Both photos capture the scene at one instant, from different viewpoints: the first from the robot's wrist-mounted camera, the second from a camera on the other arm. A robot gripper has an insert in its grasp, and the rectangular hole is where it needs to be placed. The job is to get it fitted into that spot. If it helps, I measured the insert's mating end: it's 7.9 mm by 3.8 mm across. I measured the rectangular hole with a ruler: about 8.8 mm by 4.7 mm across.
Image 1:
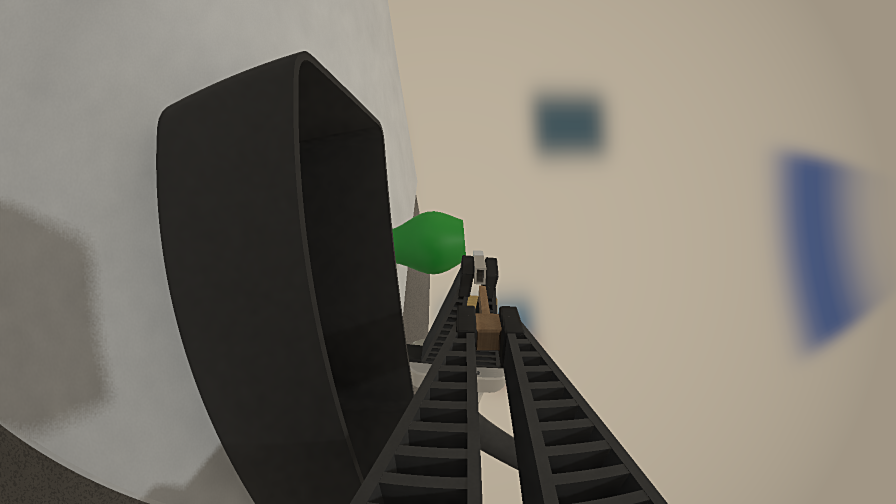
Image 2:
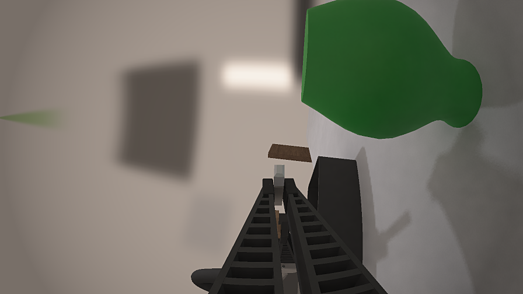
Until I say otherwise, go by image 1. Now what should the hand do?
It's lined up and straight, so push it straight in.
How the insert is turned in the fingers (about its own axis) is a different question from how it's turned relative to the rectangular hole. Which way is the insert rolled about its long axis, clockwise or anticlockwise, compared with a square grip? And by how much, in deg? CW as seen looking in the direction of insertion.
0°
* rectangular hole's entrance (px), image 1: (480, 276)
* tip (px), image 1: (481, 292)
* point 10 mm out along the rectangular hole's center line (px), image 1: (481, 282)
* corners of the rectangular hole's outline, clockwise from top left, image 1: (476, 269), (484, 269), (483, 282), (476, 282)
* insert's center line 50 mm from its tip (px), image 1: (487, 338)
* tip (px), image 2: (277, 213)
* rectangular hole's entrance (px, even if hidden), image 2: (277, 199)
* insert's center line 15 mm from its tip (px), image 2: (276, 220)
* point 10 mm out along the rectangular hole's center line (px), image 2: (277, 205)
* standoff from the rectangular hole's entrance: 24 mm
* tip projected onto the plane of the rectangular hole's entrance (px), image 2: (277, 200)
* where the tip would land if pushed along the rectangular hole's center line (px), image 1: (479, 276)
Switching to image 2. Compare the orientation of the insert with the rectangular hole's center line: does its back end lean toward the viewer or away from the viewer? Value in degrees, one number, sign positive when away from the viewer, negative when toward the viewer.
0
